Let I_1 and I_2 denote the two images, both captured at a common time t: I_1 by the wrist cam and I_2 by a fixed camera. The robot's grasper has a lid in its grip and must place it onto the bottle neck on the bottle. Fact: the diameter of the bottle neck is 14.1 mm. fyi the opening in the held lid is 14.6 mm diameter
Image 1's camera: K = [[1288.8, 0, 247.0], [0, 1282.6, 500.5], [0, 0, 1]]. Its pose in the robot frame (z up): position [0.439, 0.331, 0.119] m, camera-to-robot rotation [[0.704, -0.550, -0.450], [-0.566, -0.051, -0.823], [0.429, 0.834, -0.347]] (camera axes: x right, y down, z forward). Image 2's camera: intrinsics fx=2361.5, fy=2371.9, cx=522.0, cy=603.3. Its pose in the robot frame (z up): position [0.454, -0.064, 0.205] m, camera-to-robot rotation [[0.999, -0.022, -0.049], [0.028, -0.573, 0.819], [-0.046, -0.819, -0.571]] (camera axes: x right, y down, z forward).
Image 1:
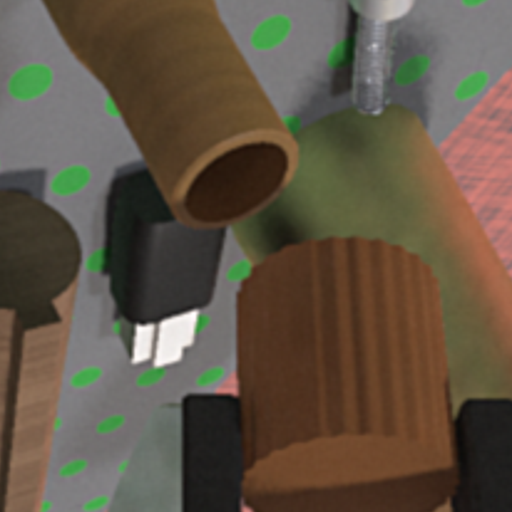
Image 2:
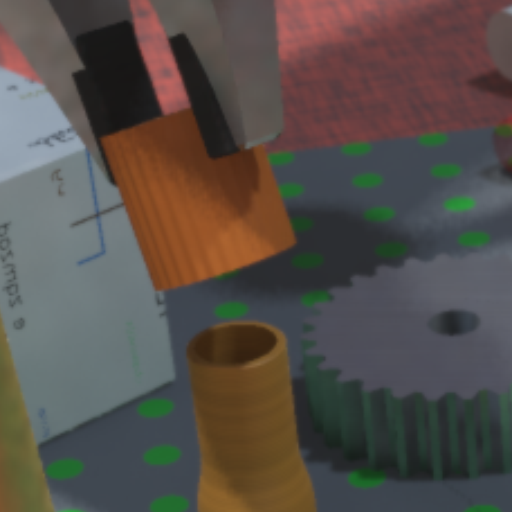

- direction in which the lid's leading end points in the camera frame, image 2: [0.31, 0.92, 0.25]
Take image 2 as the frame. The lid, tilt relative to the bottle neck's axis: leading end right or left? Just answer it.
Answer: right
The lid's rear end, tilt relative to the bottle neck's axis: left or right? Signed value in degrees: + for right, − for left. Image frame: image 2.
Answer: -12
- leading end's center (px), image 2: [225, 266]
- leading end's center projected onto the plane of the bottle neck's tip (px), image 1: [272, 189]
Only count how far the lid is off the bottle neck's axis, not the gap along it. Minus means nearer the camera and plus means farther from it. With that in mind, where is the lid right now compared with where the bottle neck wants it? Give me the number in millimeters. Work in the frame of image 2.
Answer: -5.3 mm
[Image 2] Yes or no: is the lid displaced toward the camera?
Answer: Yes
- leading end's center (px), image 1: [337, 300]
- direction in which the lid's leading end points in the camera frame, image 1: [-0.02, -0.89, 0.45]
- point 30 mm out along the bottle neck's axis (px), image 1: [376, 426]
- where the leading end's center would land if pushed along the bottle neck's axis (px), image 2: [238, 361]
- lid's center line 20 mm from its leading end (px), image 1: [347, 477]
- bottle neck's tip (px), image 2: [235, 343]
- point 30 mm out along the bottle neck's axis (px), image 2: [209, 144]
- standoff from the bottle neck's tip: 14.6 mm
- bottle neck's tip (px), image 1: [237, 183]
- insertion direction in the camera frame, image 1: [-0.43, -0.83, 0.35]
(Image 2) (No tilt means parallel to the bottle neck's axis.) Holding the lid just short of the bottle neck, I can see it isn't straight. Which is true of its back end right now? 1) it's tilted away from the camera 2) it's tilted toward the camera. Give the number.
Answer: 1
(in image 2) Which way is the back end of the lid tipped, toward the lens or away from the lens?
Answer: Away from the lens
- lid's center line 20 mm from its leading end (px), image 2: [175, 122]
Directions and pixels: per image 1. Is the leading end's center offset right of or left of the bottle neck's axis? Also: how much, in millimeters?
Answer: right, 2.8 mm
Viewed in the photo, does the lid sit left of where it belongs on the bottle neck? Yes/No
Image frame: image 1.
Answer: No
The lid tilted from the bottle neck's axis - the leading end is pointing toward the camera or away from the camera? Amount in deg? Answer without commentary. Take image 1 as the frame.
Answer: away, 12°
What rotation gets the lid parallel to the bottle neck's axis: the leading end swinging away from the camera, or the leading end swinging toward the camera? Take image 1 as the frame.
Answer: toward
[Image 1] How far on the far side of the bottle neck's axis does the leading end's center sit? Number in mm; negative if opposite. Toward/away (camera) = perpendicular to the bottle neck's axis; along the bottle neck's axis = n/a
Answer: 4.5
